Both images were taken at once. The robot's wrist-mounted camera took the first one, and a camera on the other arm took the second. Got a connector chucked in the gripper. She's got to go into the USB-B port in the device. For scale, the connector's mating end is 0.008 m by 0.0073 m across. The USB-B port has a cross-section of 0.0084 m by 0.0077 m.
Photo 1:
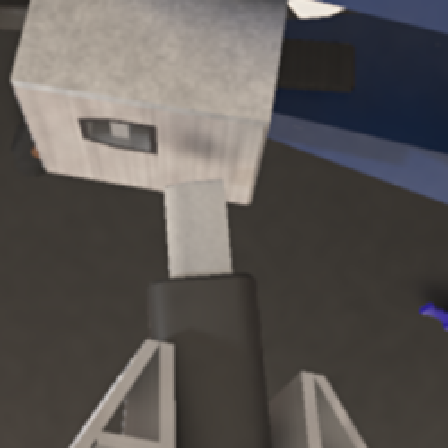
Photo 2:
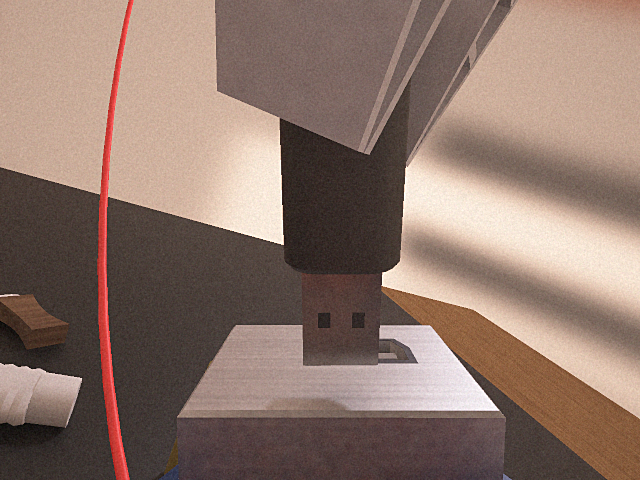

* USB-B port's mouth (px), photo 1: (118, 134)
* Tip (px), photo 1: (193, 190)
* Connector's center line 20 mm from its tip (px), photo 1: (206, 348)
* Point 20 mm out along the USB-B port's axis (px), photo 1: (86, 293)
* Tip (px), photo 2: (339, 347)
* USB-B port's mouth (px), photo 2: (373, 350)
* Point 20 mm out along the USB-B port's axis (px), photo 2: (375, 204)
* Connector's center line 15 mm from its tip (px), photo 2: (340, 223)
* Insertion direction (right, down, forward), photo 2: [0.00, 0.99, 0.11]
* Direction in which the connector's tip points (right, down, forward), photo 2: [0.00, 0.94, 0.34]
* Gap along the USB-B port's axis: 3.9 mm
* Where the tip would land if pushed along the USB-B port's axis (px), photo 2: (338, 380)
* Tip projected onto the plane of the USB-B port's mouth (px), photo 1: (198, 161)
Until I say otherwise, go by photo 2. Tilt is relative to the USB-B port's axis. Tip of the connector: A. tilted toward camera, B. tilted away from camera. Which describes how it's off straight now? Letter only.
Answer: B
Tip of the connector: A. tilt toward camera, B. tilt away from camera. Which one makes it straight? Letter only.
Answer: A
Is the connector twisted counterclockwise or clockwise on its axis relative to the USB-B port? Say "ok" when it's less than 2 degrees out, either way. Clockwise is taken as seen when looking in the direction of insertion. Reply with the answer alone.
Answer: ok
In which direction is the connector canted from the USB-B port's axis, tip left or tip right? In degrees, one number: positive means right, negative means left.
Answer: -0.9
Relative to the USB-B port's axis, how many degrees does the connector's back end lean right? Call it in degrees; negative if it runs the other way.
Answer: +0.9
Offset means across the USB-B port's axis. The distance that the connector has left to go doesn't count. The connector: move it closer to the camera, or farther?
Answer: Farther
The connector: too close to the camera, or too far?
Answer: Too close
